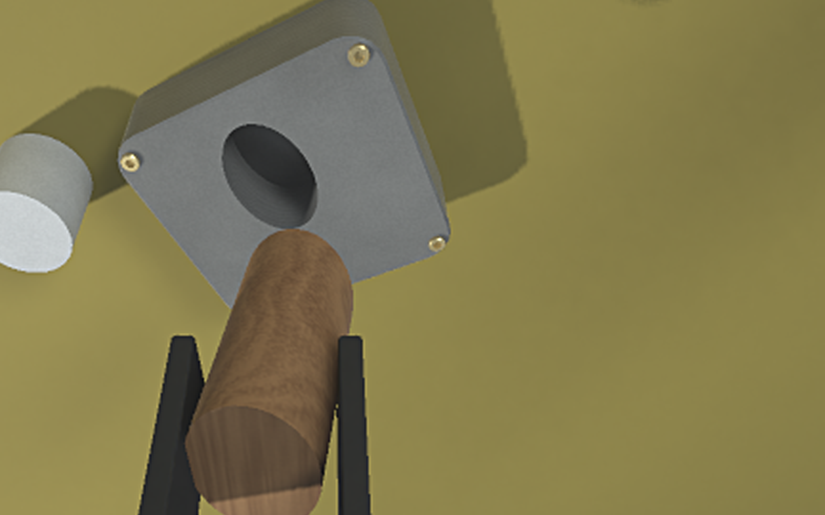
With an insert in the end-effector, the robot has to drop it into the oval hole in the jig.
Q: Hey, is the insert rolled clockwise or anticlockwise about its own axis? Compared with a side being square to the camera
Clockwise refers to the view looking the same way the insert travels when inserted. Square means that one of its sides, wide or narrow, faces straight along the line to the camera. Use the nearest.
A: anticlockwise
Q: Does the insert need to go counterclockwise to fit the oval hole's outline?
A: Yes
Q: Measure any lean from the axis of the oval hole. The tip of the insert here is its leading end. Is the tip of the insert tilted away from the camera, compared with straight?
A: Yes
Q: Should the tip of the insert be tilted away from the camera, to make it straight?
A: No
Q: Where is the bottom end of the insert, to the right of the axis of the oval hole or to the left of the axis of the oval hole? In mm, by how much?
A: 8.3 mm right
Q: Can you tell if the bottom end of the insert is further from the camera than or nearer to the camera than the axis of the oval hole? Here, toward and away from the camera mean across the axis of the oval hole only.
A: nearer
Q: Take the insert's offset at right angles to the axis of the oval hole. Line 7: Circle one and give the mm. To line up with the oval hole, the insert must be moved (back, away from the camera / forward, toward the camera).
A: Back, away from the camera, 11.5 mm
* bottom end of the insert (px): (298, 299)
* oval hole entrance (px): (271, 180)
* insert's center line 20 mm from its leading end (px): (281, 364)
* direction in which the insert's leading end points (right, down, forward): [0.14, -0.74, 0.65]
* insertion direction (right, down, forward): [0.00, -0.79, 0.61]
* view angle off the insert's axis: 41 degrees
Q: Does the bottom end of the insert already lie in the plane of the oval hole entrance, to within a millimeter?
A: no
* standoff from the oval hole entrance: 59.6 mm
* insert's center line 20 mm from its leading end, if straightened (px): (297, 369)
